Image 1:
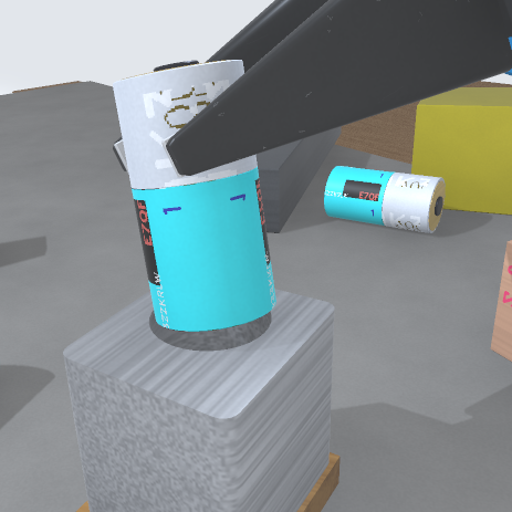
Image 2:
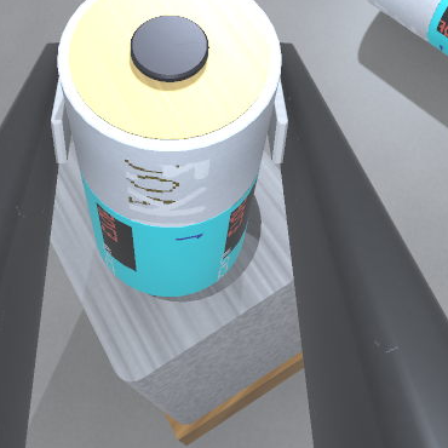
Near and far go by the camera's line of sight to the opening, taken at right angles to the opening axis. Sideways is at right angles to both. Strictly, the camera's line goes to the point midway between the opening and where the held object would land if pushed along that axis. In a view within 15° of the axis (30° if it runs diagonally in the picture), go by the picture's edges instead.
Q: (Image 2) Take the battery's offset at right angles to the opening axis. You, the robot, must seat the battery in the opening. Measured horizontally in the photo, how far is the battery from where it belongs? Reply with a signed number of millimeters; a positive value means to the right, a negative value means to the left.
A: -2.1 mm
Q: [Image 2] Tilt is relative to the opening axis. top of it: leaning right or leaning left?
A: right
